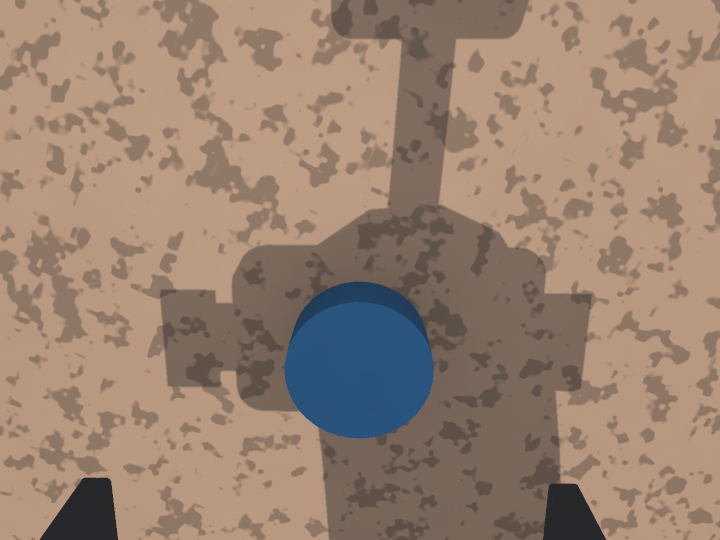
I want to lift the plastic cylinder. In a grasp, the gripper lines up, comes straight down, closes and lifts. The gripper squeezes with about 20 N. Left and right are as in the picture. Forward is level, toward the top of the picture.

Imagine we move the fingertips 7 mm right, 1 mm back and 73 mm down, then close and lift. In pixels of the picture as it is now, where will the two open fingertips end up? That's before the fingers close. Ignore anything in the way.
(220, 377) and (506, 380)

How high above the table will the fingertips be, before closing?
11 mm

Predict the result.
It's held firmly, and lifts cleanly.
